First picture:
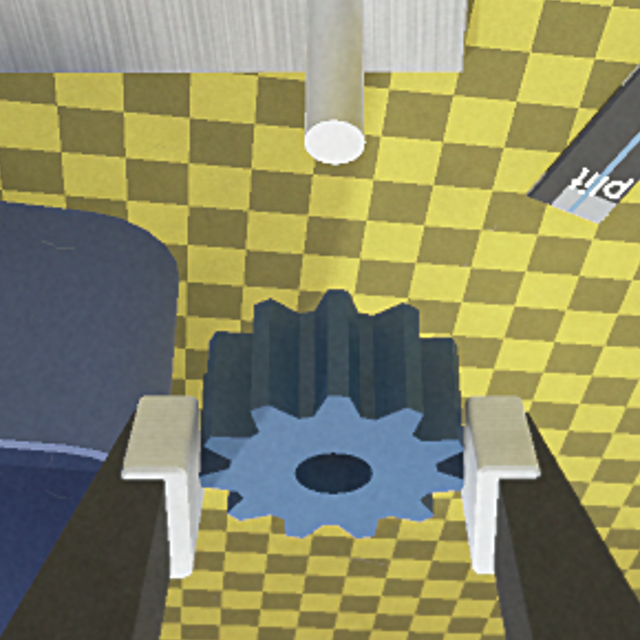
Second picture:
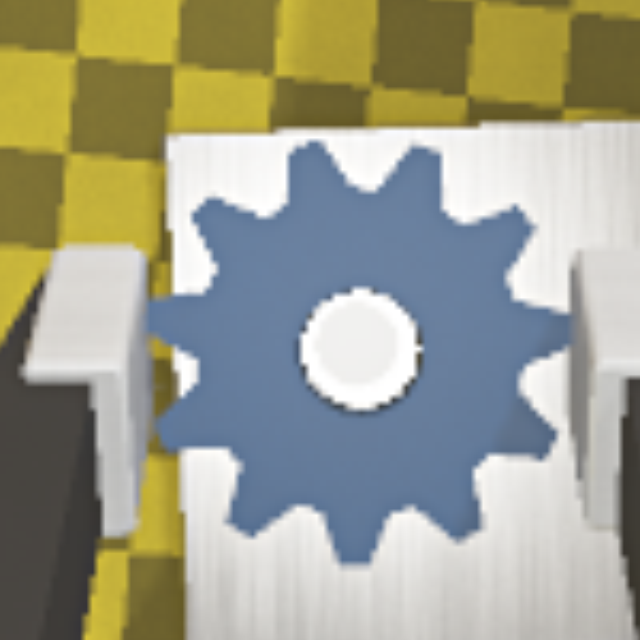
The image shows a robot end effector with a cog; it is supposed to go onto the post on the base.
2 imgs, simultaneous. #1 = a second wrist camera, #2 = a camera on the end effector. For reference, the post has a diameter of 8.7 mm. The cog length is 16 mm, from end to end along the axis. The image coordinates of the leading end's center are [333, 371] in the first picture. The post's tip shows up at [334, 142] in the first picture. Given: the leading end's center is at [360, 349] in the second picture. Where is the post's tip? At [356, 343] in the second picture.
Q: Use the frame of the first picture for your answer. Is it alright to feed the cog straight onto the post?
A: Yes. It's lined up and straight, so push it straight on.
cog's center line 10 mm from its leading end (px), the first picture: [333, 435]
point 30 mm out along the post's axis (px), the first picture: [334, 305]
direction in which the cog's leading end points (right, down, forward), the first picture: [-0.05, -0.85, 0.52]
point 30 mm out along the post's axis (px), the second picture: [358, 347]
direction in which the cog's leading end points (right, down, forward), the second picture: [-0.09, -0.03, 1.00]
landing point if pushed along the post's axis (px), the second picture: [358, 343]
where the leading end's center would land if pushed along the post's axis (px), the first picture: [333, 142]
